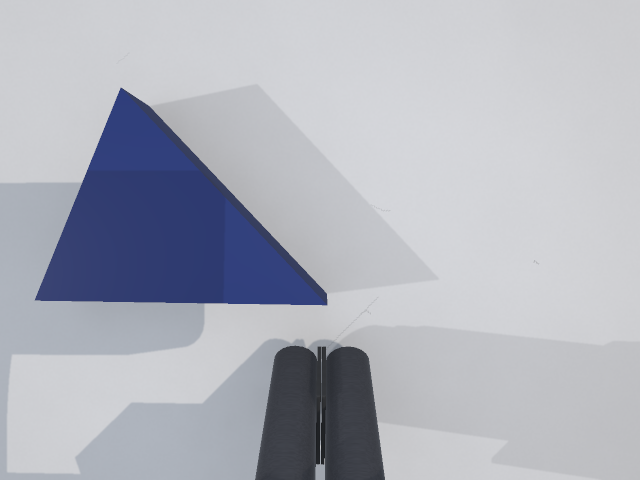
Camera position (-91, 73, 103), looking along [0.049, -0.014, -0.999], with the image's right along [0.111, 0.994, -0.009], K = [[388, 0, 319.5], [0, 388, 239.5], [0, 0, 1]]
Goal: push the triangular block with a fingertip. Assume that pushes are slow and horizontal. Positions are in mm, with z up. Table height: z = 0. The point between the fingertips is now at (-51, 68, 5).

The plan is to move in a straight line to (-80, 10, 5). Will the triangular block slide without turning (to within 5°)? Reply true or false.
false
